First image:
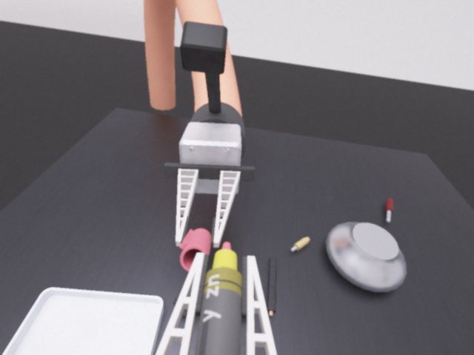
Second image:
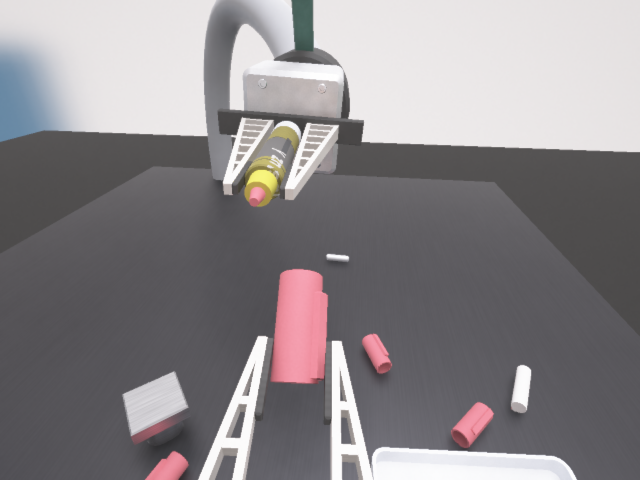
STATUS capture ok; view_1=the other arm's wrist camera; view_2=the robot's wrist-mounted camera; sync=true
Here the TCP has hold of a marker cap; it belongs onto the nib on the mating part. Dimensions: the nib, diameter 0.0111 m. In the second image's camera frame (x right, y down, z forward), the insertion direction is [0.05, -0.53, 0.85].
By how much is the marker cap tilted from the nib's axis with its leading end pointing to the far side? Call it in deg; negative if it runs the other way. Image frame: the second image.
-32
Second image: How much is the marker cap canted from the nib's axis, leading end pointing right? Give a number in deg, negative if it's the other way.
-10
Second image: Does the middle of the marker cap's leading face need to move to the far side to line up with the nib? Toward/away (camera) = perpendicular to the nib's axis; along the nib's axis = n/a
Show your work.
The second image: leading end at (301, 276), nib at (253, 202)
The first image: leading end at (194, 259), nib at (226, 244)
Let g be the gap along the axis, d the offset away from the second image's camera, and s the offset to the right in the second image
s ≈ 23.6 mm
In the second image it looks 16.5 mm out along the axis: 0.49 g + 0.86 d - 0.17 s = 16.5
In the first image it looks -9.5 mm out along the axis: 0.79 g - 0.59 d - 0.16 s = -9.5
Solving: g = 7.4 mm, d = 19.6 mm
So: no
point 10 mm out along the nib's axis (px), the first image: (228, 228)
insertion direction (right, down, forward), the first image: [-0.04, 0.61, -0.79]
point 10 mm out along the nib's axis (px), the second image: (247, 215)
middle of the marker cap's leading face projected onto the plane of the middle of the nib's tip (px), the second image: (303, 264)
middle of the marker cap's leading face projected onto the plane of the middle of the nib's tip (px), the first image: (191, 271)
